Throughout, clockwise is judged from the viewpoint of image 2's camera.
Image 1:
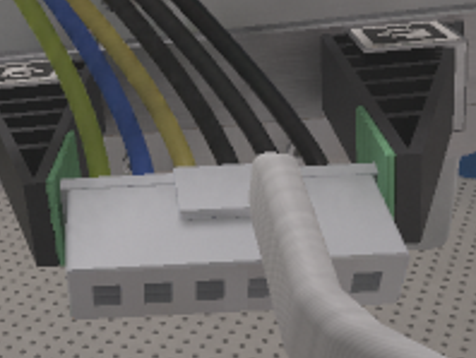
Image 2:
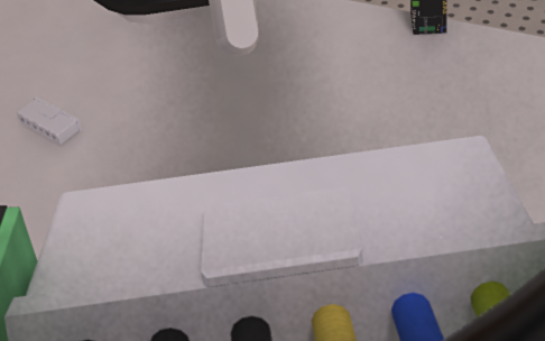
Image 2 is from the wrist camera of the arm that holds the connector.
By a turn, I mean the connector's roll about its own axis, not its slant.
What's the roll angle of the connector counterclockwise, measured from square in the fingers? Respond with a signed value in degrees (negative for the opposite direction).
6
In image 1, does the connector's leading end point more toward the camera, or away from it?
toward
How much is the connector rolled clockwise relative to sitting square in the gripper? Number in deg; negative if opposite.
-6
